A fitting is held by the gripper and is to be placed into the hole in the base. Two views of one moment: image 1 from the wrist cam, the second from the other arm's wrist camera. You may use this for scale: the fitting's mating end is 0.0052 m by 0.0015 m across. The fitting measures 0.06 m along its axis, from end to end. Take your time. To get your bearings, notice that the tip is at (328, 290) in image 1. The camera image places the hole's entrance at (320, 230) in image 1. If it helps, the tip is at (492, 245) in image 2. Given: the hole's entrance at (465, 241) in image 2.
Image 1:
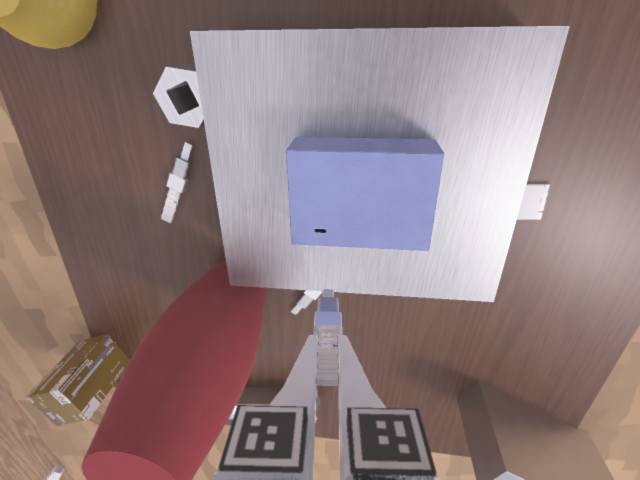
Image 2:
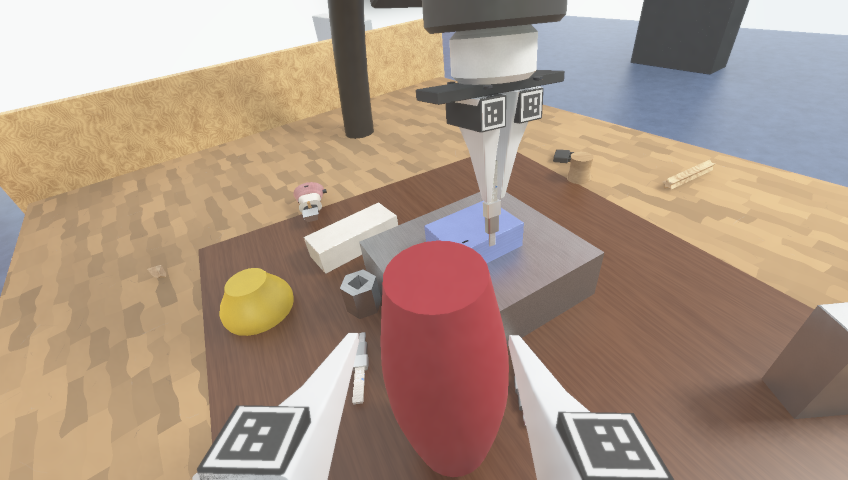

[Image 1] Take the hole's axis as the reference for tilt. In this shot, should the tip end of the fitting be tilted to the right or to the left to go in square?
It should be tilted to the right.
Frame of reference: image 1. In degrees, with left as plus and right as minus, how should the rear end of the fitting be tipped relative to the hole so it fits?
+3.8°
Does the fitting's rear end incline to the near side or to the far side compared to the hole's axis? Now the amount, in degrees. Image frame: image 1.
near side, 8.7°
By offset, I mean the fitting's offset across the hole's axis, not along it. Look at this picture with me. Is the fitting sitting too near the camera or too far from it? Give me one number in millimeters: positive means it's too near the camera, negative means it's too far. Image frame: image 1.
-24.5 mm
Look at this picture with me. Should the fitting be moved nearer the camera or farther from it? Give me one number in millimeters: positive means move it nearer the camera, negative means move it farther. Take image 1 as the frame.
+24.5 mm
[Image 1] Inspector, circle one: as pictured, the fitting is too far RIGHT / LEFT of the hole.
Right
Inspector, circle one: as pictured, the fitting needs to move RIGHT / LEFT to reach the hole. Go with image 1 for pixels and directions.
Left
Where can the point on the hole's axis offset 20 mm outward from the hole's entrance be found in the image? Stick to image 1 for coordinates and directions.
(314, 253)
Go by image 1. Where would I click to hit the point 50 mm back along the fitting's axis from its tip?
(327, 361)
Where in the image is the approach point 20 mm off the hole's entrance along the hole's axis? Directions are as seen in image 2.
(464, 220)
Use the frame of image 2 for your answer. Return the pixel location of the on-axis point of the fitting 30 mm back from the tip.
(491, 205)
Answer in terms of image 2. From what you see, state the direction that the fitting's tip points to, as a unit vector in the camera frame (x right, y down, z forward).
[0.08, 0.88, 0.46]
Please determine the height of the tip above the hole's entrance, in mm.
10.8 mm
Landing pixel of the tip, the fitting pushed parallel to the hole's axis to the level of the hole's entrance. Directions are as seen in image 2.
(491, 257)
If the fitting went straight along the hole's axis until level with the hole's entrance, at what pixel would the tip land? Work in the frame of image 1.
(330, 277)
